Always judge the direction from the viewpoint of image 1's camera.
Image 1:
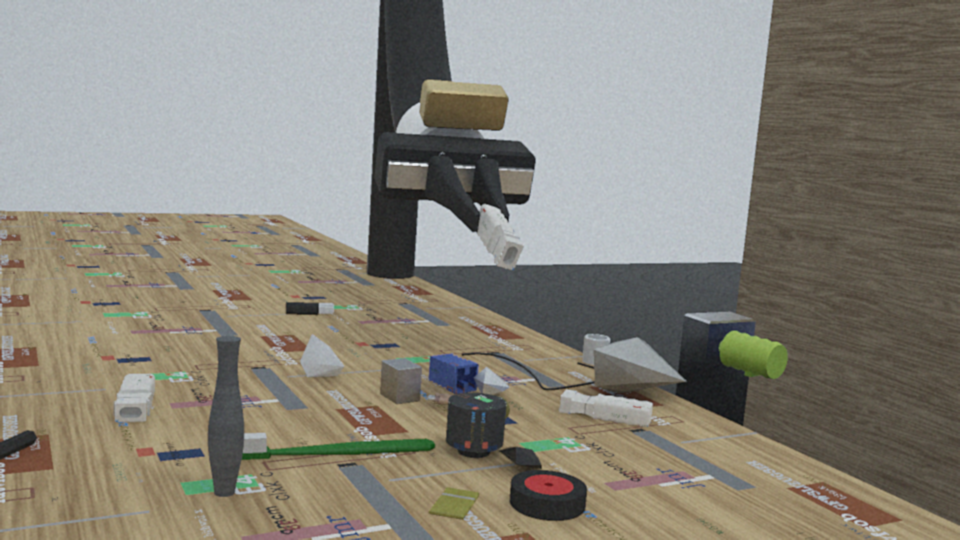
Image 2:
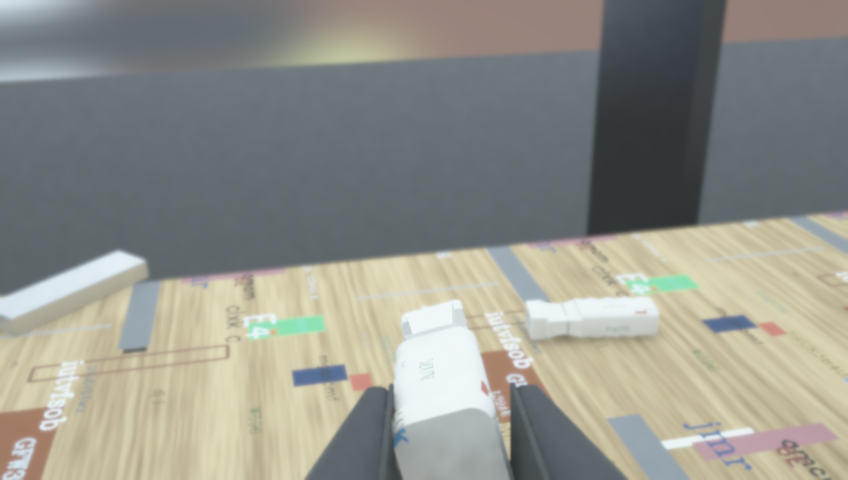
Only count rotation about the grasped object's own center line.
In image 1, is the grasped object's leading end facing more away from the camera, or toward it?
Toward
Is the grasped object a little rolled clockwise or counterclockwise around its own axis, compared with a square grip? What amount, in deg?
15 deg clockwise
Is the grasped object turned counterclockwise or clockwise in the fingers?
Clockwise
